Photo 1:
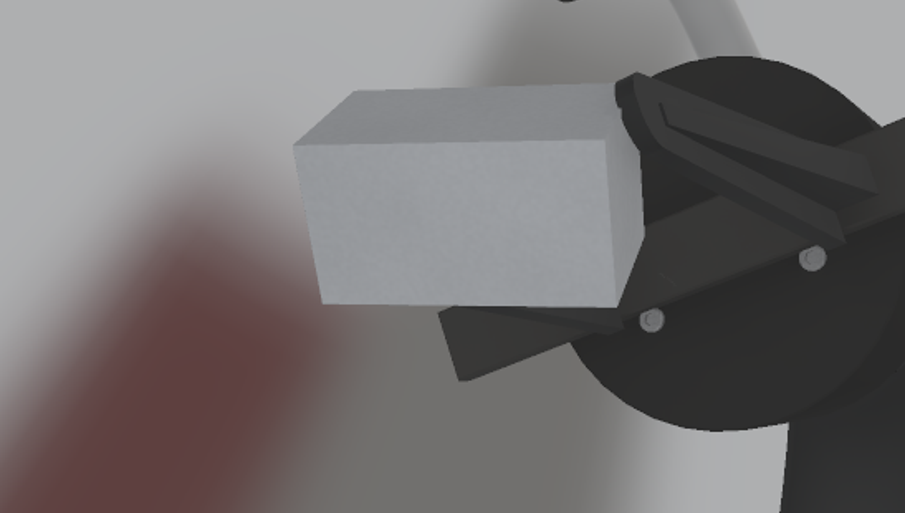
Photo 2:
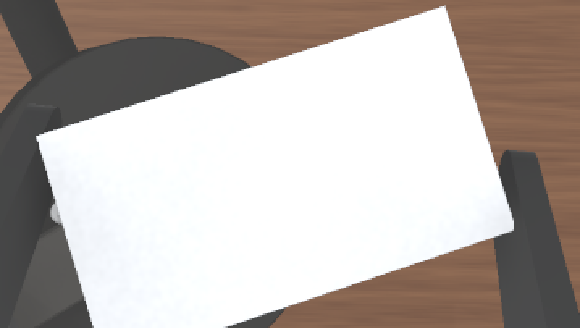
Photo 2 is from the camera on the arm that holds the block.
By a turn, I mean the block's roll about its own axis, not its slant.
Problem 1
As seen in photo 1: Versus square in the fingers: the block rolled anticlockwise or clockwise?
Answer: clockwise
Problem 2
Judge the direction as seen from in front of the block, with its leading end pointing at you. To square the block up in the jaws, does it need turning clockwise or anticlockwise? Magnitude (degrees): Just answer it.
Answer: 23.3 degrees anticlockwise
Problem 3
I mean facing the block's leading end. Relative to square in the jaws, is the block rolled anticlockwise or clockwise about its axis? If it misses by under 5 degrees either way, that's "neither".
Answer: clockwise
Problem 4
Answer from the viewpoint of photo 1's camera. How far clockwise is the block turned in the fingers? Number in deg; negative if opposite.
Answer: 23.3
